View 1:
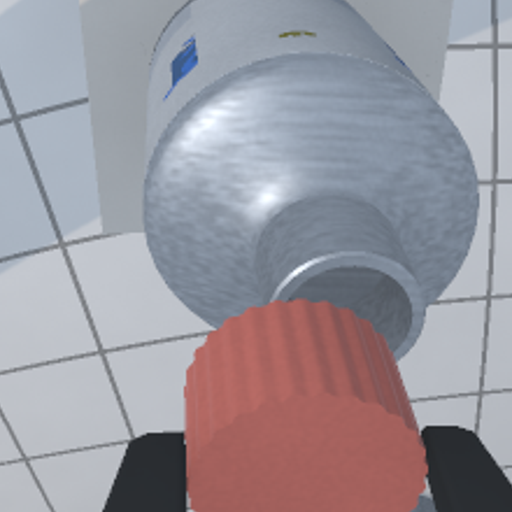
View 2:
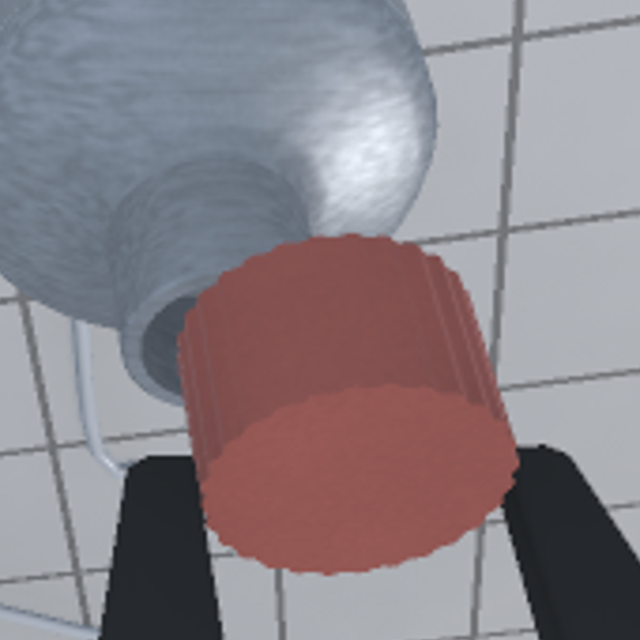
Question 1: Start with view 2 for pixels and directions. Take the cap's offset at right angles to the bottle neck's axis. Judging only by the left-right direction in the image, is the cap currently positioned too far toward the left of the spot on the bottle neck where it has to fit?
No

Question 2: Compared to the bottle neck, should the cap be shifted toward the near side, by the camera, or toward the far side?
Toward the far side, 4 mm.

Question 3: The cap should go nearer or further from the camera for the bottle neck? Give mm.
Further, 4 mm.

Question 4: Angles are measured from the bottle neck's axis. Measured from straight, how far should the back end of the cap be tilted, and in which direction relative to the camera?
2°, toward the camera
